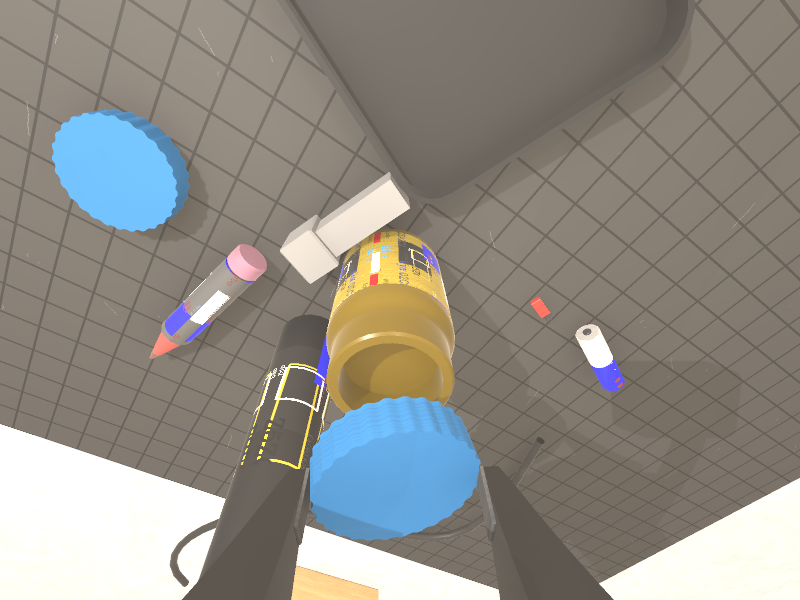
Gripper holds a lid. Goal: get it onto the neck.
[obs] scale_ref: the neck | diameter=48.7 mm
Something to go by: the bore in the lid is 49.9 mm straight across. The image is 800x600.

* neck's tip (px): [390, 385]
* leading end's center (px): [391, 454]
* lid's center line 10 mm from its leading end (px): [396, 481]
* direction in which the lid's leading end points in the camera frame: [-0.20, -0.51, 0.83]
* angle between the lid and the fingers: 11 degrees
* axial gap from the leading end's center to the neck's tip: 23.7 mm
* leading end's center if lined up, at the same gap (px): [390, 436]
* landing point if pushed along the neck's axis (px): [391, 403]
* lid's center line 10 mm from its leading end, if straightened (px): [391, 481]
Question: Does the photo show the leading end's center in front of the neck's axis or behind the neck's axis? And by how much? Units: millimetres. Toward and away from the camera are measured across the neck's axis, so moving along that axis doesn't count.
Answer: 9.4 mm behind
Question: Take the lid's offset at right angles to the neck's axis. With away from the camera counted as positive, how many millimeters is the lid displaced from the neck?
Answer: 9.4 mm
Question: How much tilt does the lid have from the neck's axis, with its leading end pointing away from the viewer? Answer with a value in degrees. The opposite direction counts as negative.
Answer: 0
